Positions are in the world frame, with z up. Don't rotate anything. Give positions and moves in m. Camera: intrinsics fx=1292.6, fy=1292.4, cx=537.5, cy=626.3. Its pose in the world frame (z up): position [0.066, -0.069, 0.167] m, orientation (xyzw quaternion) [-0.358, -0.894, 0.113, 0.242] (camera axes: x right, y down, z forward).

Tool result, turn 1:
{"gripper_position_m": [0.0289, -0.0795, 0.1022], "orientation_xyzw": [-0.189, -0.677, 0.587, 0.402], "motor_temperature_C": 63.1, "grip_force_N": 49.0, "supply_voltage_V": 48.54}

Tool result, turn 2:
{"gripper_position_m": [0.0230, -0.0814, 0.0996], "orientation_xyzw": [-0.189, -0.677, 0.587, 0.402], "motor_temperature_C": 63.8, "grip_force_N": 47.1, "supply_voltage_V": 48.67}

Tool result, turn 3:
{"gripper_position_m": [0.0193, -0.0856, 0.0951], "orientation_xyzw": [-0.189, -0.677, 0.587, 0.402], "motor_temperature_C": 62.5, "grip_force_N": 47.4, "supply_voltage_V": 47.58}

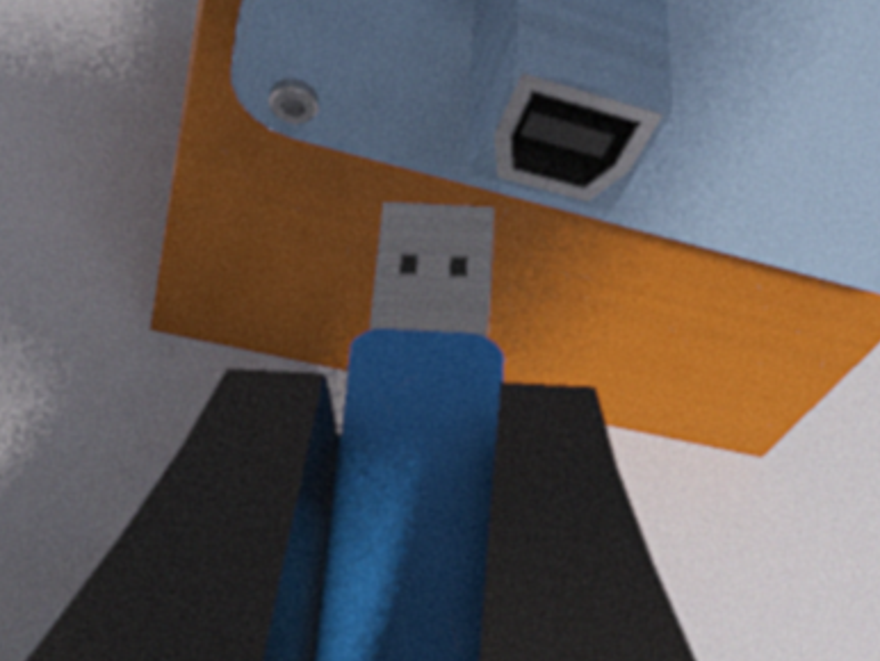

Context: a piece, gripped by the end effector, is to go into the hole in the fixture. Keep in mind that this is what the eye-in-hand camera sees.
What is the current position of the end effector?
[0.0193, -0.0856, 0.0951]
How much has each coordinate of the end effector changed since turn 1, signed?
[-0.0096, -0.0061, -0.0071]
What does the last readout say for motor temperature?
62.5 C
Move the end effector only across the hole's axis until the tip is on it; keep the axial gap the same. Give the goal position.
[0.0145, -0.0803, 0.1029]
